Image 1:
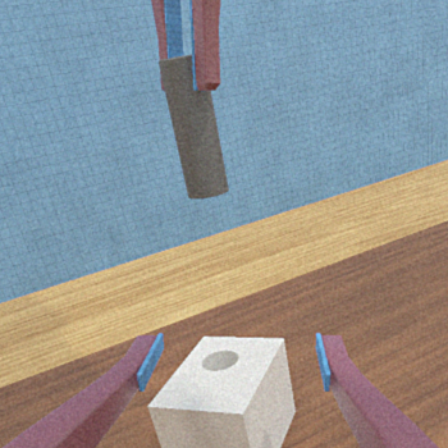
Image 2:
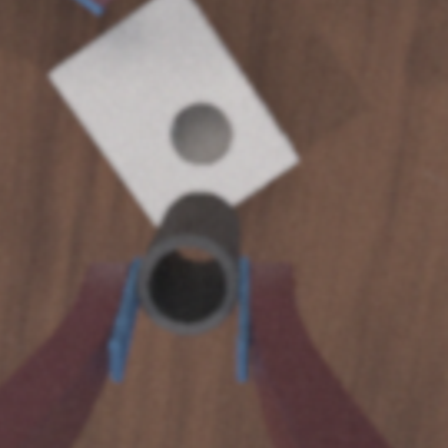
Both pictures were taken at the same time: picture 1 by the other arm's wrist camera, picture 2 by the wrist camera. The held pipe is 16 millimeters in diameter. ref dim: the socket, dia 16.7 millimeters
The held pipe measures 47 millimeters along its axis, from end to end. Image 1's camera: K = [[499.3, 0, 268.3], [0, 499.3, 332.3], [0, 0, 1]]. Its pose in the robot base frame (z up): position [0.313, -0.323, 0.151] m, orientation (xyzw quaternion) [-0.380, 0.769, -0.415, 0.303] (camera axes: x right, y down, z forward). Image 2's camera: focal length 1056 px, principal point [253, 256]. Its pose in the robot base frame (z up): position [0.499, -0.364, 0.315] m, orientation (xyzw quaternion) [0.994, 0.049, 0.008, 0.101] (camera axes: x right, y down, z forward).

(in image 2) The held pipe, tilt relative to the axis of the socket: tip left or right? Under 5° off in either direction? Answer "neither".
neither
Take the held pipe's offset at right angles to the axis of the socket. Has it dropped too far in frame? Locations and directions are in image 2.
Yes
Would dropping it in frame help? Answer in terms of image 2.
No
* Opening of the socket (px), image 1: [220, 360]
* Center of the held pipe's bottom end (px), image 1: [208, 193]
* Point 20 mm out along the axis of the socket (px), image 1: [210, 319]
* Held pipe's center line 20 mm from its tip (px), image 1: [197, 138]
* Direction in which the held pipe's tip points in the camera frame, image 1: [0.15, 0.87, 0.47]
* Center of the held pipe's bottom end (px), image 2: [200, 230]
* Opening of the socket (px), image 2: [201, 134]
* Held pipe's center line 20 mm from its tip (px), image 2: [195, 251]
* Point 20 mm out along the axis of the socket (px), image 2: [198, 141]
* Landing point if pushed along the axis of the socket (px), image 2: [211, 183]
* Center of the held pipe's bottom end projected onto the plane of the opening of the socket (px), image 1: [240, 346]
